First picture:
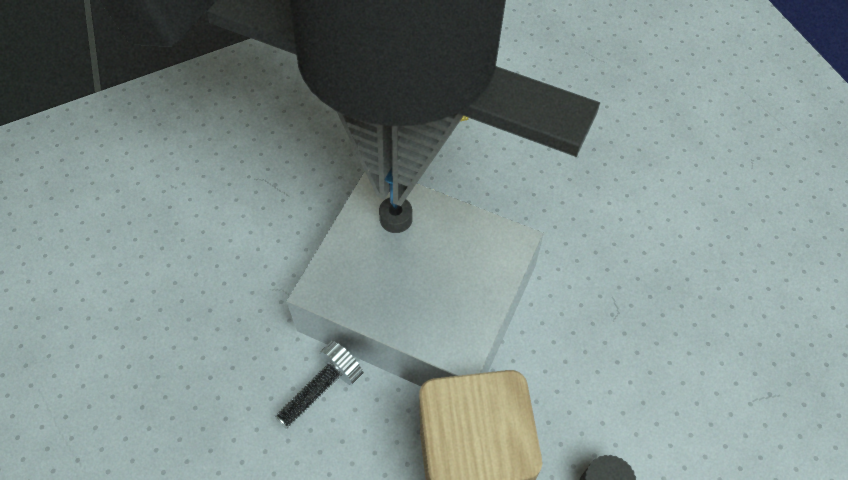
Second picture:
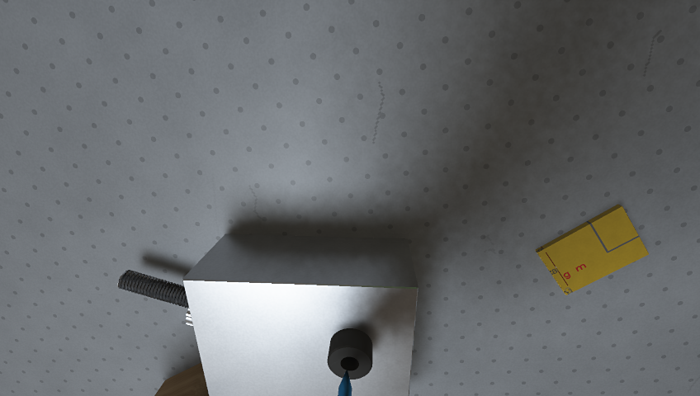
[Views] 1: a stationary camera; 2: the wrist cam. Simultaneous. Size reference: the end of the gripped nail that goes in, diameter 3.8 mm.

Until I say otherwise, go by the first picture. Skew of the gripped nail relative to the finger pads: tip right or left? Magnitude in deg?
Unclear from this view: somewhere between 19° left and 12° right. I'd look again from closer, or from another side.
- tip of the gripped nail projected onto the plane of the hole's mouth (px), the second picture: (347, 364)
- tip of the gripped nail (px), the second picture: (346, 371)
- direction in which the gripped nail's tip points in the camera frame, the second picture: [0.07, -0.35, 0.93]
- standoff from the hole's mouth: 0.0022 m
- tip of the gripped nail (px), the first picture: (395, 208)
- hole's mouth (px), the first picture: (395, 209)
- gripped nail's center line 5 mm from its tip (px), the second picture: (345, 386)
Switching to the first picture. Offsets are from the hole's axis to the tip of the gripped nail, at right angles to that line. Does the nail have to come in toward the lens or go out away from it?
out
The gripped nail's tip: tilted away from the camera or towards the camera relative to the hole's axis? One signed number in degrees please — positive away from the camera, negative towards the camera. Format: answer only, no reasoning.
0
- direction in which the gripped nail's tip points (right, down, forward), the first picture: [0.01, 0.49, 0.87]
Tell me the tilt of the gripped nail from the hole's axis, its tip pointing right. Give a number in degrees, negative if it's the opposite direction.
0
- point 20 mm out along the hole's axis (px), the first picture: (393, 183)
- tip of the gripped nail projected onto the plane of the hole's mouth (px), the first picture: (395, 211)
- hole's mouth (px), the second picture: (349, 363)
